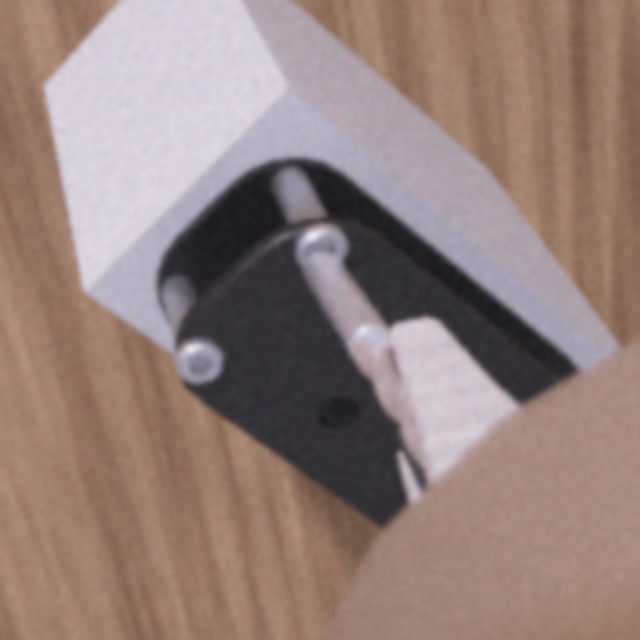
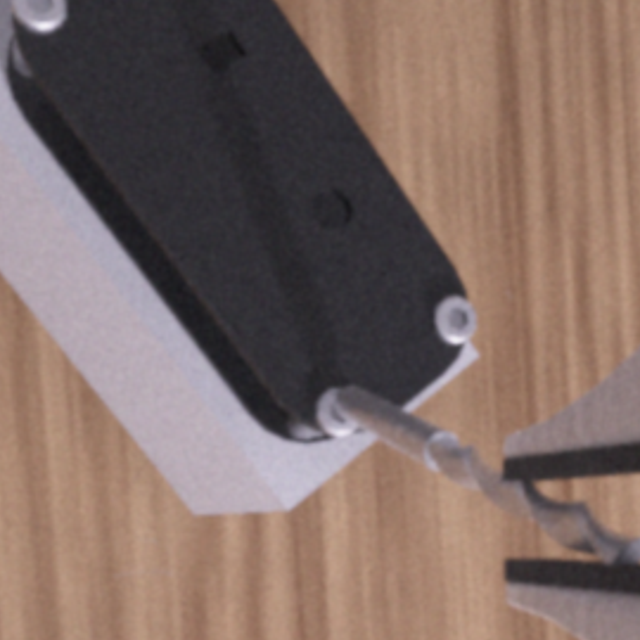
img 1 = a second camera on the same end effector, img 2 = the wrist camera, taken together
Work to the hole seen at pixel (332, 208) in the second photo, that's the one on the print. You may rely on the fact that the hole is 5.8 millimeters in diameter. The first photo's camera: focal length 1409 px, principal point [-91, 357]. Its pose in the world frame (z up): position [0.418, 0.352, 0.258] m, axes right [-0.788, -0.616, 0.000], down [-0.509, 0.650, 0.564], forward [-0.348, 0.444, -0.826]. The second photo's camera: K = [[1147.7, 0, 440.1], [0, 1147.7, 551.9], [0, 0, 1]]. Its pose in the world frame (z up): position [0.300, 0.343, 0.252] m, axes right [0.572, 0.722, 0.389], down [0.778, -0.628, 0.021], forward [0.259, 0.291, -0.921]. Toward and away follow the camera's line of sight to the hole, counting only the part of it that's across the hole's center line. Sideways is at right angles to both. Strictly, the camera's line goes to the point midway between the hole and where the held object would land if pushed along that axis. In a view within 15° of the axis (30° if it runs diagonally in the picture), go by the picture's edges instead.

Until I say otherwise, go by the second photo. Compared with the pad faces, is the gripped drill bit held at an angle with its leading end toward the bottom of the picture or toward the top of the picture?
Up
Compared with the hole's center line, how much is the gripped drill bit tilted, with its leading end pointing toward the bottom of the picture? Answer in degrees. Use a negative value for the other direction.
-15
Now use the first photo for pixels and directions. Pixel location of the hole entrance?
[339, 413]
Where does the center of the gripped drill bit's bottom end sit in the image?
[321, 268]
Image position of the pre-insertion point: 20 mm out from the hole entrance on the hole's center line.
[377, 504]
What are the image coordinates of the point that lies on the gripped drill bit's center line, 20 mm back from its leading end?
[351, 314]
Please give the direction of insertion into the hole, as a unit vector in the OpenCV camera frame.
[0.00, -0.56, 0.83]
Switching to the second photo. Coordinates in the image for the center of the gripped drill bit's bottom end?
[350, 402]
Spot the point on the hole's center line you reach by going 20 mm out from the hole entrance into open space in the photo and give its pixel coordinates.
[380, 167]
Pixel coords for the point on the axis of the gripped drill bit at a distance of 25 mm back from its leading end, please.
[420, 440]
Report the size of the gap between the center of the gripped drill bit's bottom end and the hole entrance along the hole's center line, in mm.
3.7 mm
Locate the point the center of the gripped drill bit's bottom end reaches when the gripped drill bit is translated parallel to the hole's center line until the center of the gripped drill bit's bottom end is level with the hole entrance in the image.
[341, 404]
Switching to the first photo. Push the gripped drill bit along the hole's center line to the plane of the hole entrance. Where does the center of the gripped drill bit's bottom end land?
[314, 253]
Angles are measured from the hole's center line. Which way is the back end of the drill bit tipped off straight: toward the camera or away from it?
The back end is tipped toward the camera.
